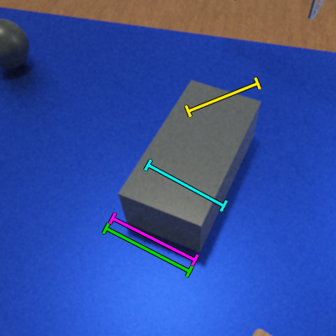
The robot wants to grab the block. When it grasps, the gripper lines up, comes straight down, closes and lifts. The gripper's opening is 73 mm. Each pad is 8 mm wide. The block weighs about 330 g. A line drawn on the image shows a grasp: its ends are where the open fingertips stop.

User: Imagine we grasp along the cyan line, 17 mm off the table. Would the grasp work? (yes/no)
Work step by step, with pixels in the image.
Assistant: Open fingertips: [148, 165] and [223, 205]
Way in: clear.
The fingers overlap it by 27 mm from their tips.
Width at the pads: 65 mm
Once gripped, the pads press on it about 10° from head-on.
Weight: about 330 g
Center of mass: [195, 160], 22 mm horizontally from the middle of where it's gripped
The pads can hold that.
Answer: yes
